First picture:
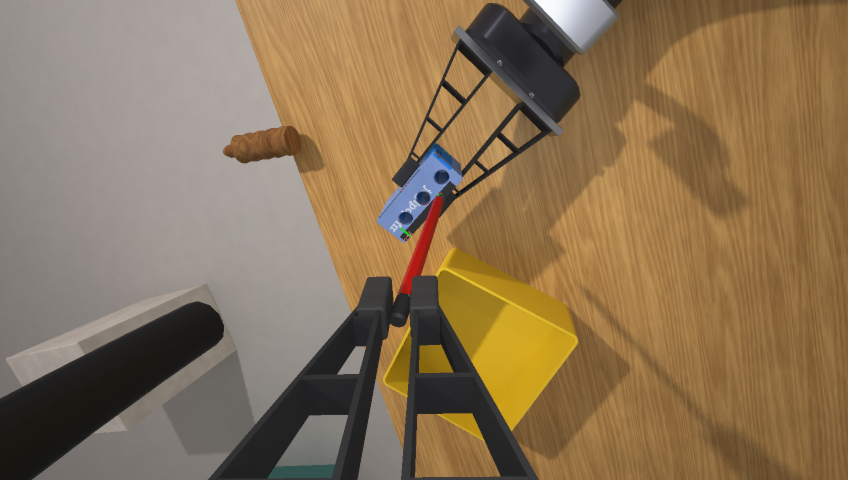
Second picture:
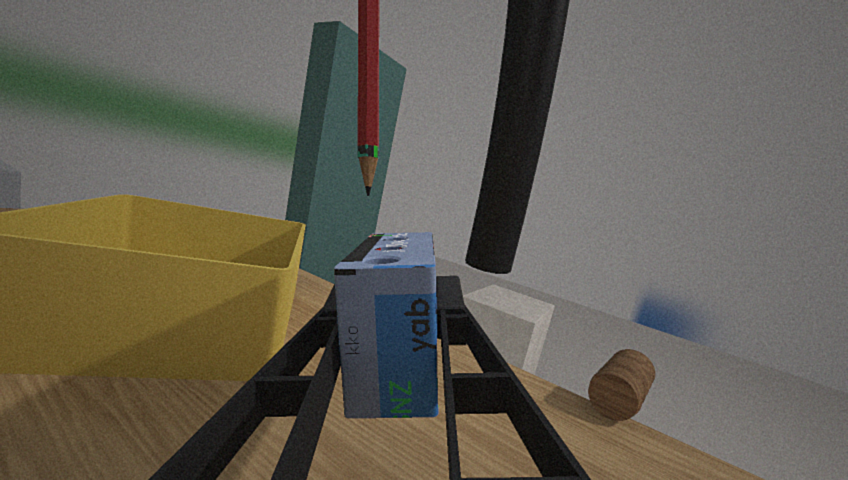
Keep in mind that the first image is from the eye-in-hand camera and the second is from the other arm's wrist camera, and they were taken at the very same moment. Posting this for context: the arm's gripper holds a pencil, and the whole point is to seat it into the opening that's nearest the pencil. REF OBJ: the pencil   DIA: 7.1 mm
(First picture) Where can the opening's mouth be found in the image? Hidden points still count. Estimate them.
[441, 177]

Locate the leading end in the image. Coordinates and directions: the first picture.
[441, 192]

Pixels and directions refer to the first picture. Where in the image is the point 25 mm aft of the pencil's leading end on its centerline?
[437, 206]

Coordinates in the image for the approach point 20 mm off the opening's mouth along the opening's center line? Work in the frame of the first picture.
[441, 184]

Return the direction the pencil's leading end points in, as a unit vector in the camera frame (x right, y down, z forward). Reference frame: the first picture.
[0.17, -0.49, 0.86]

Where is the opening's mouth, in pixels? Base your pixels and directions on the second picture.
[381, 259]

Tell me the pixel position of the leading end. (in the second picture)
[368, 195]

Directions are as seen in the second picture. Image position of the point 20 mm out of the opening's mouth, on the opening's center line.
[378, 196]

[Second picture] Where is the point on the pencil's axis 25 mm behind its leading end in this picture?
[368, 116]

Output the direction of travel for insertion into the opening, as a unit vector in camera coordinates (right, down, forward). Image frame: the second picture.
[0.02, 0.98, 0.18]

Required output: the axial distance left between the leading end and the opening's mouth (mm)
20

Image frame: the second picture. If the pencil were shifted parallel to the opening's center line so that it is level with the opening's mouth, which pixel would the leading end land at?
[371, 257]

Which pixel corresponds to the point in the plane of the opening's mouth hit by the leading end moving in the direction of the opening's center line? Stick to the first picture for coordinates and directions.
[442, 185]

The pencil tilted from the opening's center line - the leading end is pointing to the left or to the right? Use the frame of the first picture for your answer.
Right

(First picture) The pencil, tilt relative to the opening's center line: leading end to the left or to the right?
Right

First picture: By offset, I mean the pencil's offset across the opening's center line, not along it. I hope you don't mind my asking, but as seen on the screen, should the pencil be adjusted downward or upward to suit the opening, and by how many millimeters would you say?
Upward, 6 mm

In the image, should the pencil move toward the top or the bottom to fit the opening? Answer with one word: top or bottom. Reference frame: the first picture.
top

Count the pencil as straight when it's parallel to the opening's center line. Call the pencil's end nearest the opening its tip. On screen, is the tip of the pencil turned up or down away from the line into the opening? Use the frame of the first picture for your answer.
up

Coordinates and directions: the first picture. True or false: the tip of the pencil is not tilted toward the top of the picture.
False
